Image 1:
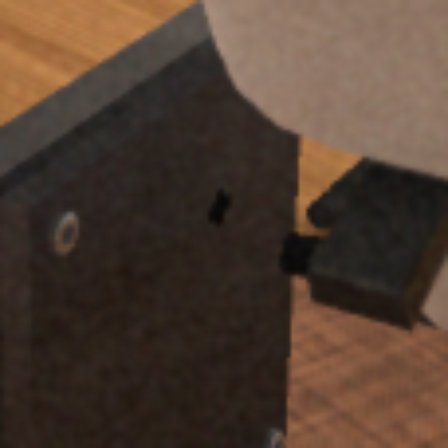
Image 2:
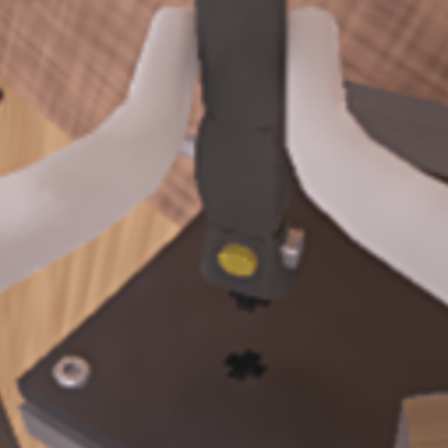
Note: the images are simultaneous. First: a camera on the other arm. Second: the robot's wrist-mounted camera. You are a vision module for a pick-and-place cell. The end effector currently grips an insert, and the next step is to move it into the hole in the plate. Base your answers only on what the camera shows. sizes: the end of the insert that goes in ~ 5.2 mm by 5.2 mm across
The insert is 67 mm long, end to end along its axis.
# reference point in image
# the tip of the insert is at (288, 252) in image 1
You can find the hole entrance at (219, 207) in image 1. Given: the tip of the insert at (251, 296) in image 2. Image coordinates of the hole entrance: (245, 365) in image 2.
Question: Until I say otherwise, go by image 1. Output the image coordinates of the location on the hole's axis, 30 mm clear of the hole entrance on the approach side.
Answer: (431, 271)
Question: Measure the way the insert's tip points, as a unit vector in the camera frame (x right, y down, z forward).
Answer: [-0.82, -0.09, 0.57]
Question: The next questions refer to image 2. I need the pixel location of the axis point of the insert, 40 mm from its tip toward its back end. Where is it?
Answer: (242, 66)
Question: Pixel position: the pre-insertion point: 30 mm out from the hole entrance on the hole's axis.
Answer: (241, 205)
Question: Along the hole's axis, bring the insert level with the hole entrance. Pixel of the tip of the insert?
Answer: (252, 341)
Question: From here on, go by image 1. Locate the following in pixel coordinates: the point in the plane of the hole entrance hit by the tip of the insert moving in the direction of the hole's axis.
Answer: (223, 232)
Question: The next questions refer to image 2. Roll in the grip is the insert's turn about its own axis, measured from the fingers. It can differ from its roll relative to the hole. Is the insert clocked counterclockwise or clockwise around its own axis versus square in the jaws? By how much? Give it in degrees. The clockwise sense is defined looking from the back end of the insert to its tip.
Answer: Unclear from this view: probably between 31° clockwise and 3° clockwise. A closer look or another angle would help.
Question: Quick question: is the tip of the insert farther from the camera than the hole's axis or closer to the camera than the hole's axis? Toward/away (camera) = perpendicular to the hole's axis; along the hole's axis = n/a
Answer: Farther
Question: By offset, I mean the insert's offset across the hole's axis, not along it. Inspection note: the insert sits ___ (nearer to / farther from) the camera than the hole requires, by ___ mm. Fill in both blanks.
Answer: Farther from, 4.4 mm
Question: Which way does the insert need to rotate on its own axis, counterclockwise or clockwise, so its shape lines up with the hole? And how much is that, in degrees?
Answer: Can't tell exactly from this view: probably between 20° clockwise and 8° counterclockwise. A closer look or another angle would help.
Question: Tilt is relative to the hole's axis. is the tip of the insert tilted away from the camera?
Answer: yes
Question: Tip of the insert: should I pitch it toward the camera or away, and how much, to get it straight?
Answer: Toward, 8°
